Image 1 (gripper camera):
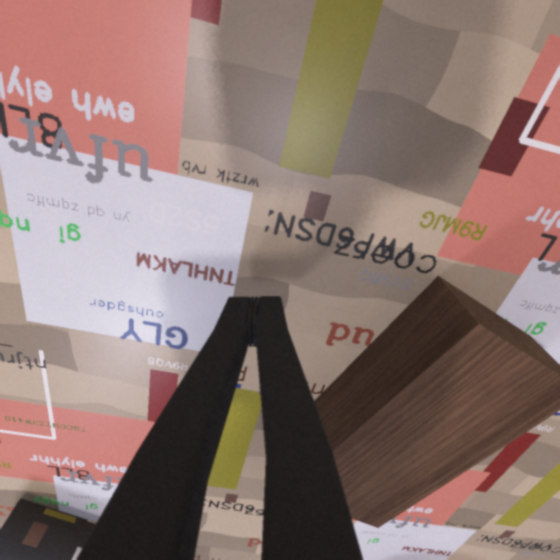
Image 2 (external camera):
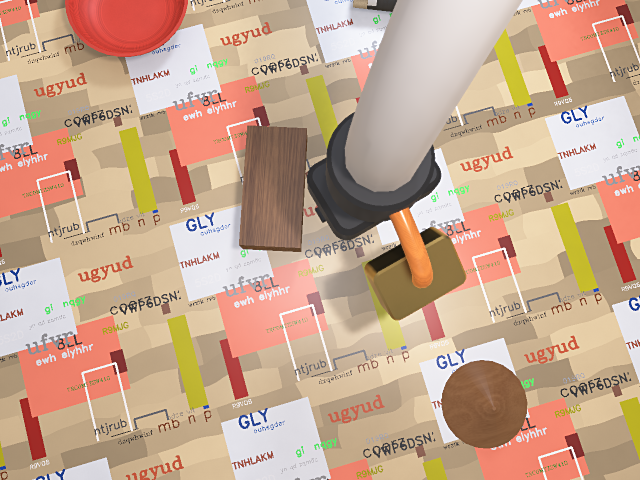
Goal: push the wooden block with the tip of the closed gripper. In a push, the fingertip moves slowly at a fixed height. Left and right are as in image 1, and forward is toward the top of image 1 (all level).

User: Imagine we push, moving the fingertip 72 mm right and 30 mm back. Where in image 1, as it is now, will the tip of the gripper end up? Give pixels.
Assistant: [444, 372]

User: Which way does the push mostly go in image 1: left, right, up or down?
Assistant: right

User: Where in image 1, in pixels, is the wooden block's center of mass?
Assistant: [404, 416]

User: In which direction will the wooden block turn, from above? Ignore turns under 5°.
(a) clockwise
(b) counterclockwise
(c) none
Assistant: a
